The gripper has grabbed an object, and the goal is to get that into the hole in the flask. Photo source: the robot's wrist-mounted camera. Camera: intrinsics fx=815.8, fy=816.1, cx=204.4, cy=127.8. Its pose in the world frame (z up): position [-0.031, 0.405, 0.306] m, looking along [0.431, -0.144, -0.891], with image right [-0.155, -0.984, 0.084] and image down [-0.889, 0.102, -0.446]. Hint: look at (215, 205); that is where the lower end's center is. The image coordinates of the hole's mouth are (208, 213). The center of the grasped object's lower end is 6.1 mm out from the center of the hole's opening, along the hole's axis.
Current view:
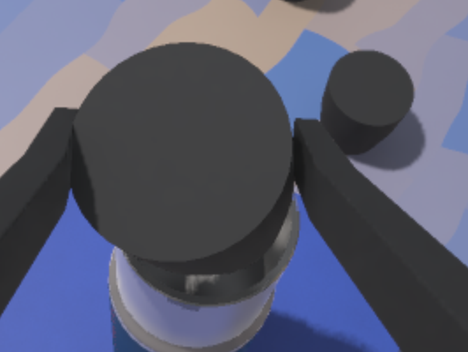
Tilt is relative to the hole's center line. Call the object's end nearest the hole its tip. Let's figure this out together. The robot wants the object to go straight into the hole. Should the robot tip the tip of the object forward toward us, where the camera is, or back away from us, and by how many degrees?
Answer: Forward toward us, 10 degrees.
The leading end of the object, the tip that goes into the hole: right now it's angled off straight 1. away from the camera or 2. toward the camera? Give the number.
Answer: 1
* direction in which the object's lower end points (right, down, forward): [0.18, 0.33, 0.93]
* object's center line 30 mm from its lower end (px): (184, 158)
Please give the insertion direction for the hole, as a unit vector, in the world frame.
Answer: [0.00, 0.00, -1.00]
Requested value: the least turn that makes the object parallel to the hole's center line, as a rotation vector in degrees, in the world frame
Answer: [16, 5, 0]
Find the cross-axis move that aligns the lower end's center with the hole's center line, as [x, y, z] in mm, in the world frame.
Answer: [0.7, 0.9, 0.0]
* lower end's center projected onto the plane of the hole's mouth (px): (212, 216)
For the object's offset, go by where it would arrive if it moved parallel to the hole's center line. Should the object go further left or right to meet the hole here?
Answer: left
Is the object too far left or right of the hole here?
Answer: right
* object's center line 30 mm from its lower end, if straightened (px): (233, 136)
